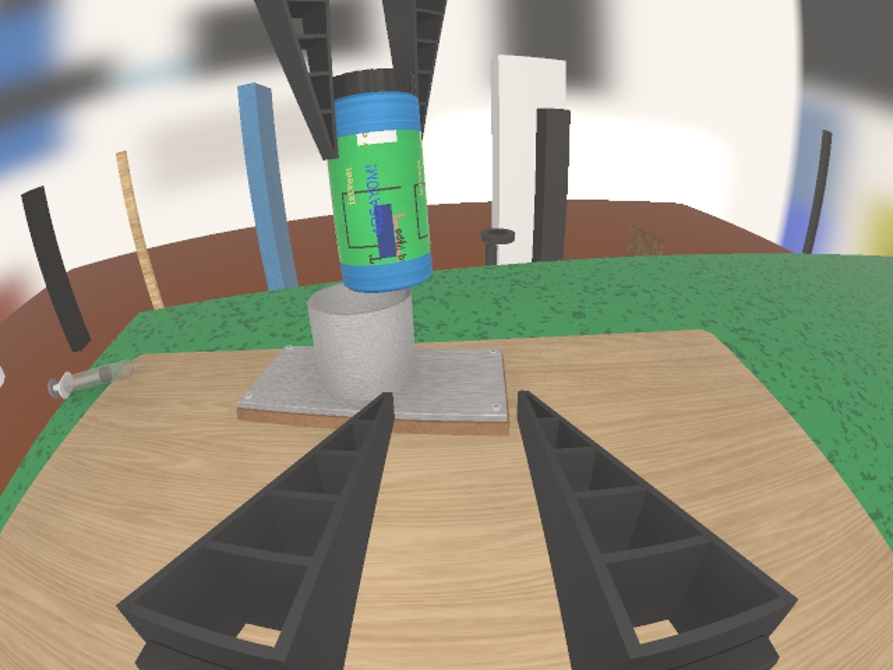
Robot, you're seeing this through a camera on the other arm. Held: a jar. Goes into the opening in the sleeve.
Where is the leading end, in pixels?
[388, 279]
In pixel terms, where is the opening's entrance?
[358, 295]
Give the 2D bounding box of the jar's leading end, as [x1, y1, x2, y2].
[347, 269, 429, 292]
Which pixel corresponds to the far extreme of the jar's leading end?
[386, 270]
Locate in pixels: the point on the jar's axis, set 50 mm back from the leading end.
[378, 192]
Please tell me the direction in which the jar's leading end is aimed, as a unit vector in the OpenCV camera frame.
[0.07, 0.91, 0.40]
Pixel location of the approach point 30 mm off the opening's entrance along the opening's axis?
[353, 241]
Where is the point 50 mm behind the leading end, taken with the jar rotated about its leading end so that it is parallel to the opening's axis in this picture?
[382, 191]
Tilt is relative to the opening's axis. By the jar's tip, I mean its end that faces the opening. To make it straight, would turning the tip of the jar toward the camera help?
No
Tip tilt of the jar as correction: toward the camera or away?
As correction, the tip should be tilted 2° away from the camera.
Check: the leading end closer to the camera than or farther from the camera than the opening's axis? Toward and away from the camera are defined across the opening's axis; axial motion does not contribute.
Farther
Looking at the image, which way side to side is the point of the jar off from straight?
Right
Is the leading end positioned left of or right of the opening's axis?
Right
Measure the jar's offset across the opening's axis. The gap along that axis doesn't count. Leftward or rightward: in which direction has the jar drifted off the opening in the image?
Rightward
